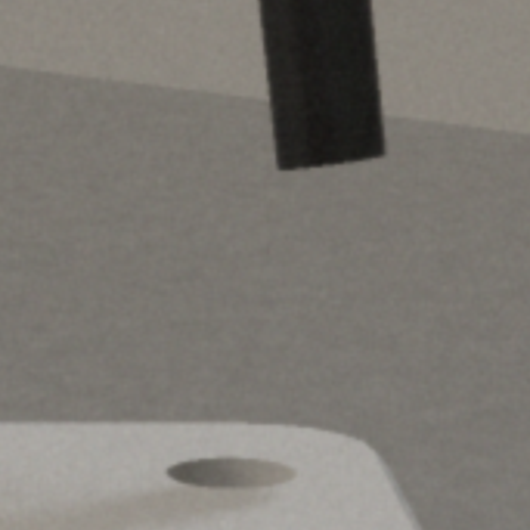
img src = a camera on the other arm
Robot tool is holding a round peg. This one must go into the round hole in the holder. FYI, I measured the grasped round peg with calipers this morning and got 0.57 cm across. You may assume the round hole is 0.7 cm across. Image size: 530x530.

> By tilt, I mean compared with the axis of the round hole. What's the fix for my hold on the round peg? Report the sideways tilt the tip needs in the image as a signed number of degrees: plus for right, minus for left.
-8°
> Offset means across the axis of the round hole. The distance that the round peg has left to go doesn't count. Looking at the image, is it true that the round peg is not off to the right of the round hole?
No
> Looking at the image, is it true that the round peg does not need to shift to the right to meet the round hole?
Yes
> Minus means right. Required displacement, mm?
4.8 mm
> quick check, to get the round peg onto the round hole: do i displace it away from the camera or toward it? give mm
toward the camera, 3.7 mm
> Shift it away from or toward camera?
Toward
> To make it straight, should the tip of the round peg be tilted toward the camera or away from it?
The tip should be tilted 3° away from the camera.
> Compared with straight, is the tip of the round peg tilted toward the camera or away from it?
The tip is tilted 3° toward the camera.
